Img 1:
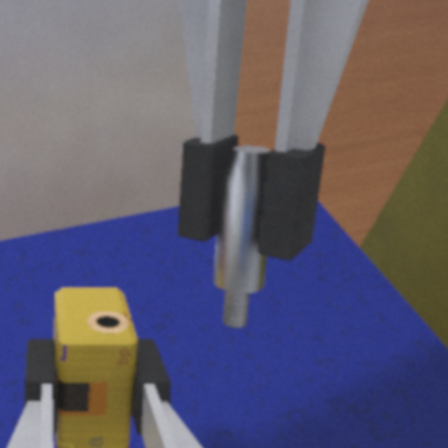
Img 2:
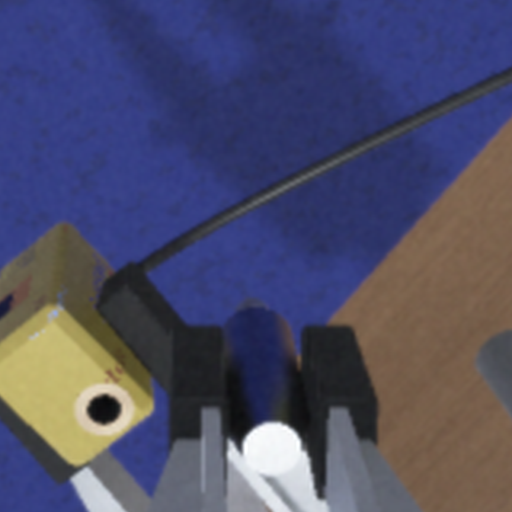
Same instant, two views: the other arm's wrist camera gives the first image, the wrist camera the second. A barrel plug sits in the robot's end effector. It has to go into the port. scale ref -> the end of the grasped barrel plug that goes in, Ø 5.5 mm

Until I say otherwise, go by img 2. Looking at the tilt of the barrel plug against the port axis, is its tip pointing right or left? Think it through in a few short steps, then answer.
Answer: Tip at (251, 311)
30 mm back along its center line: (264, 401)
If it were straight, that would be at (275, 407)
The difference has a component of 10.2 px left
At about 7.22 px/mm, that's 10.2 / 7.22 = 1.4 mm
Its back end leans asin(1.4 / 30) = 3° that way, so its tip points right
Answer: Right
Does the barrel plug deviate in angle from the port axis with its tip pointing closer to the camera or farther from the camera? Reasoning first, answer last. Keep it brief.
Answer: If it were straight, the barrel plug would be seen about 27° from end-on
It's seen about 25° from end-on
Its back end leans 27 - 25 = 2° closer to the camera, so its tip points farther from the camera
Answer: Farther
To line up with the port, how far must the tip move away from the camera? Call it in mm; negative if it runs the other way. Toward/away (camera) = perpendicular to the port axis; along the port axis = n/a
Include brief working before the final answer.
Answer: Img 2: tip at (251, 311), port at (104, 409)
Img 1: tip at (233, 324), port at (108, 321)
Let g be the gap along the axis, d the offset away from img 2's camera, and s the offset to the right in img 2
s ≈ 25.8 mm
In img 2 it looks -15.7 mm out along the axis: 0.51 g + 0.85 d - 0.11 s = -15.7
In img 1 it looks 1.4 mm out along the axis: 0.86 g - 0.46 d - 0.23 s = 1.4
Solving: g = 0.3 mm, d = -15.3 mm
Answer: +15.3
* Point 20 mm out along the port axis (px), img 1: (112, 245)
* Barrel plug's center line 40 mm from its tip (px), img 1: (250, 160)
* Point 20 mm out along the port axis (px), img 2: (102, 479)
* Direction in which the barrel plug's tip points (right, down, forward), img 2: [-0.03, -0.27, 0.96]
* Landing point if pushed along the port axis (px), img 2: (251, 310)
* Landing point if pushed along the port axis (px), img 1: (233, 325)
